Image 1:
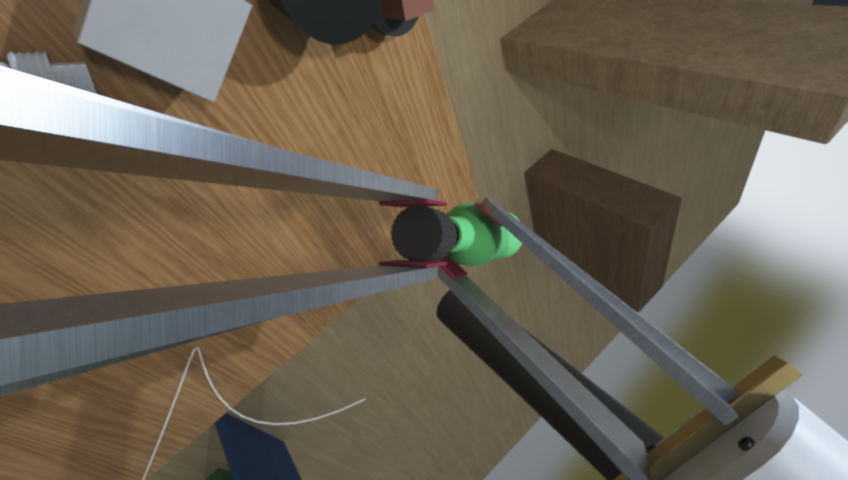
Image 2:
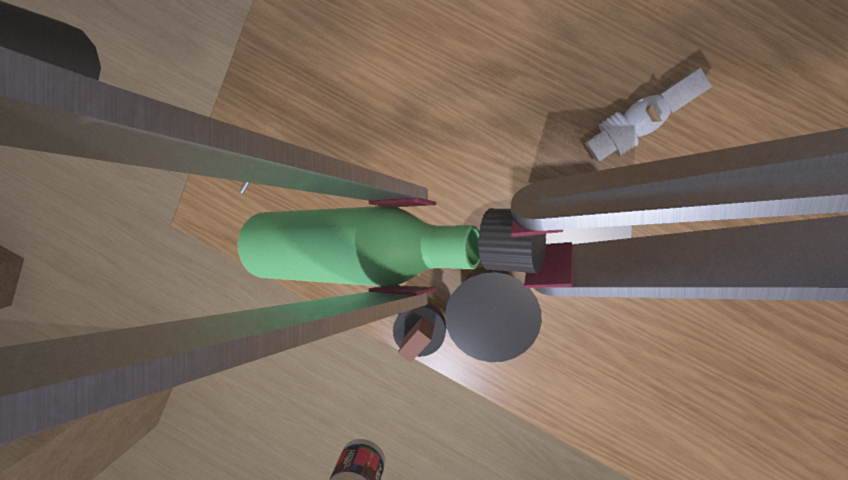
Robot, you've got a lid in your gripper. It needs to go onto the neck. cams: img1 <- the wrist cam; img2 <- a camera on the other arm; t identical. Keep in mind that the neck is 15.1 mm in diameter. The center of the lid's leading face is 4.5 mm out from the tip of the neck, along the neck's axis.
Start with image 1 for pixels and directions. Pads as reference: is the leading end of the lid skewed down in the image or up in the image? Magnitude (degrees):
3° down

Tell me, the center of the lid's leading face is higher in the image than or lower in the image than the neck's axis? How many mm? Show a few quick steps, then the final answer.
Leading end at [432, 235], neck at [445, 234]
Gap along the axis ≈ 4.5 mm
Pushed straight on, it lands at [436, 235]
Its miss has a component of 0.7 px down in the image
Scale that way ≈ 2.42 px/mm
Offset = 0.7 / 2.42 = 0.3 mm
So: 0.3 mm lower

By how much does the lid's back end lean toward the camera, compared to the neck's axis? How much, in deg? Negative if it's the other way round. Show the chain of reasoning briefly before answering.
If it were straight, the lid would be seen about 21° from end-on
It's seen about 21° from end-on
Its back end leans 21 - 21 = 0°
So: 0

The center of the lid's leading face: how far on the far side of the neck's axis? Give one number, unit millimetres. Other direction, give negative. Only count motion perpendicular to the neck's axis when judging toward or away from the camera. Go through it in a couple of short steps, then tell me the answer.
Image 1: leading end at [432, 235], neck at [445, 234]
Image 2: leading end at [489, 238], neck at [473, 247]
Let g be the gap along the axis, d the offset away from image 1's camera, and s the offset downward in image 1
s ≈ 0.3 mm
In image 1 it looks 5.2 mm out along the axis: 0.34 g + 0.94 d = 5.2
In image 2 it looks 5.2 mm out along the axis: 0.92 g + 0.29 d - 0.26 s = 5.2
Solving: g = 4.5 mm, d = 3.9 mm
So: 3.9
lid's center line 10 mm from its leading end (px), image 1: [423, 234]
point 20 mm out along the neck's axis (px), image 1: [426, 234]
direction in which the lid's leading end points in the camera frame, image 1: [0.38, 0.02, 0.92]
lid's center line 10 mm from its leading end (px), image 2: [518, 240]
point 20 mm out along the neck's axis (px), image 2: [532, 247]
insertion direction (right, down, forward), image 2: [-0.86, -0.01, 0.51]
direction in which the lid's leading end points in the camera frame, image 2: [-0.87, -0.05, 0.48]
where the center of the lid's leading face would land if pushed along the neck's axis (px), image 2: [477, 238]
